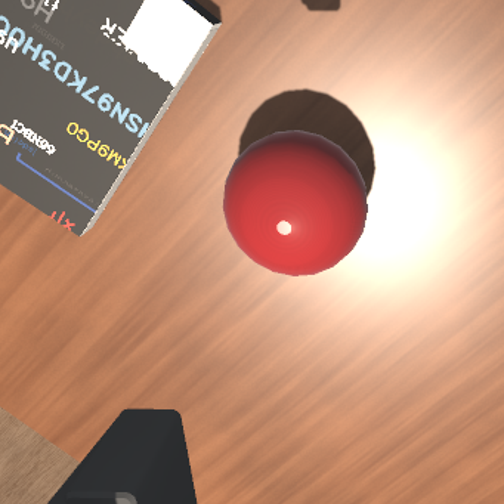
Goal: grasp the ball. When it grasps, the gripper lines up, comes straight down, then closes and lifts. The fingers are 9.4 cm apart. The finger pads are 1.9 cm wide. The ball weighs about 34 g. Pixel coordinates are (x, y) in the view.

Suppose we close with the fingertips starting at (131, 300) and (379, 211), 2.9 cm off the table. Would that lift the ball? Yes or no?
Yes
